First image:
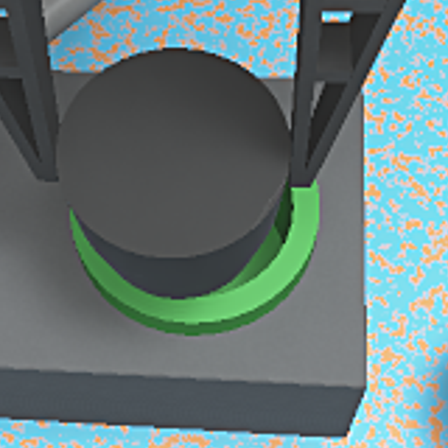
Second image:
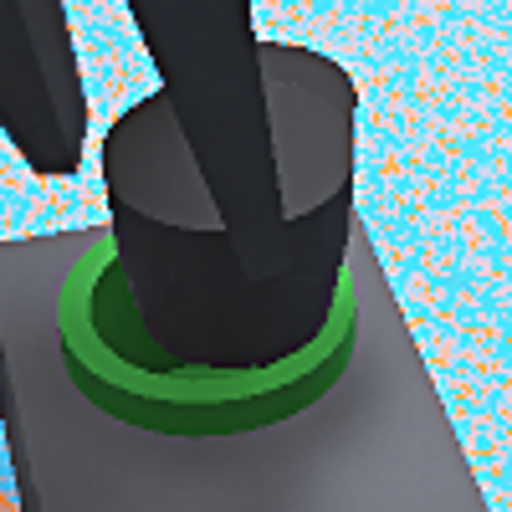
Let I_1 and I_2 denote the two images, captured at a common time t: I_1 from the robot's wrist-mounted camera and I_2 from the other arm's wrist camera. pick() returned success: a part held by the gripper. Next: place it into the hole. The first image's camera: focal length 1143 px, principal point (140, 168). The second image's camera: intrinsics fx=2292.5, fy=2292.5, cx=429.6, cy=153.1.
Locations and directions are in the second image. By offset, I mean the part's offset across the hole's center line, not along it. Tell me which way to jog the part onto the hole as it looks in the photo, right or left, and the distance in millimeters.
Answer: Left, 3.7 millimeters
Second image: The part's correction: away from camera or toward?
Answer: Away from the camera.
